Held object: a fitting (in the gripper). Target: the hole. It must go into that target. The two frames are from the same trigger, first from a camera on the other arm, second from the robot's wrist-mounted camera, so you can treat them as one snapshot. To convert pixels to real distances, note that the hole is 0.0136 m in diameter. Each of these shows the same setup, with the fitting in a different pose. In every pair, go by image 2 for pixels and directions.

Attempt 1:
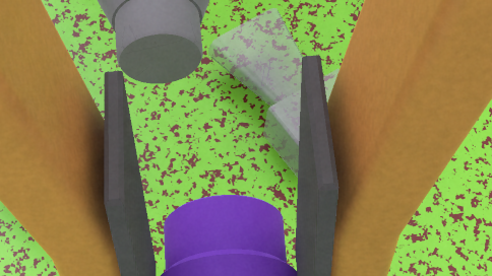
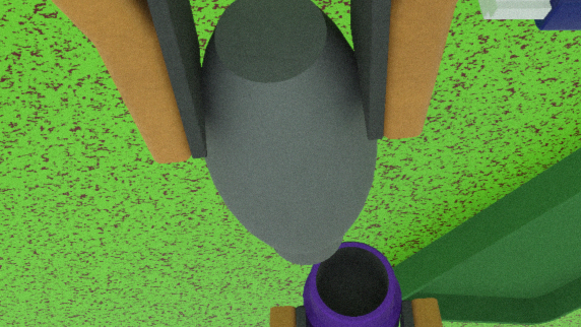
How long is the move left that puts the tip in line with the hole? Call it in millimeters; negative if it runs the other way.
-7.7

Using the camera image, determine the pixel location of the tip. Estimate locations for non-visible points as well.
(306, 230)

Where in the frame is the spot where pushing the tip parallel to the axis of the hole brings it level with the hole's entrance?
(311, 284)

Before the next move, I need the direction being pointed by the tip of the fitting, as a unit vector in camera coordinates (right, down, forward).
[0.15, 0.51, 0.85]

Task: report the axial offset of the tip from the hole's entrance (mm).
27.2 mm

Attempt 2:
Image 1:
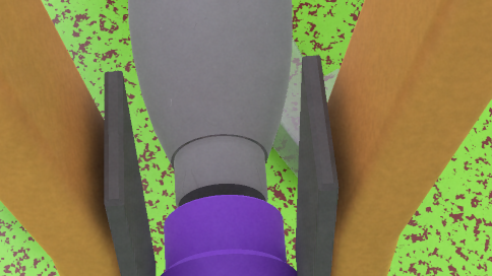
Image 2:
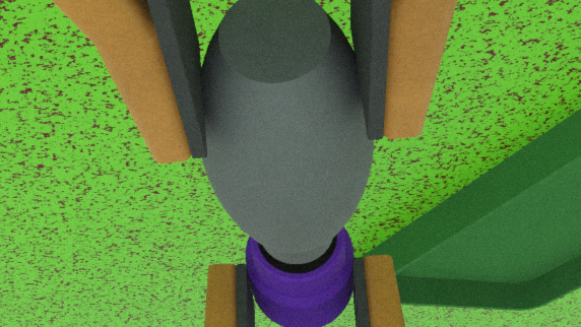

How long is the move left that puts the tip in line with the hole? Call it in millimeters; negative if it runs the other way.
0.0

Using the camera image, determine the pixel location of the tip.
(296, 229)

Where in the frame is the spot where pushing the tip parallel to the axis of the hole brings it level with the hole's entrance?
(296, 235)

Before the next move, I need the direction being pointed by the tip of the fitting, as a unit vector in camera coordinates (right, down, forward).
[0.12, 0.51, 0.85]

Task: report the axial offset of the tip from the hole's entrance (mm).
2.6 mm

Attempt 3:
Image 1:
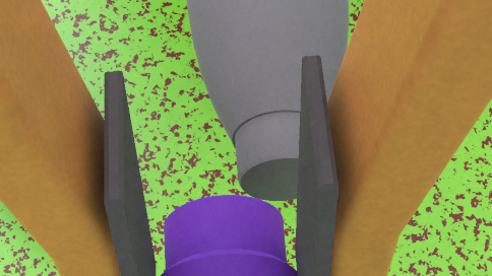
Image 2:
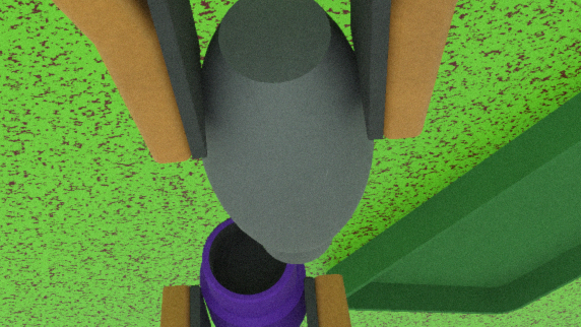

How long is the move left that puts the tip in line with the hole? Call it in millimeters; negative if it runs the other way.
8.8

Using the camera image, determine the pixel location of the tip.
(296, 229)

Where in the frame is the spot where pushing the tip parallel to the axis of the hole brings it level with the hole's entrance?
(297, 243)

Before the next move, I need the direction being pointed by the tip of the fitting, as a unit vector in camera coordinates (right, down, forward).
[0.12, 0.51, 0.85]

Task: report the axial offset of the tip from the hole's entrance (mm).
6.7 mm
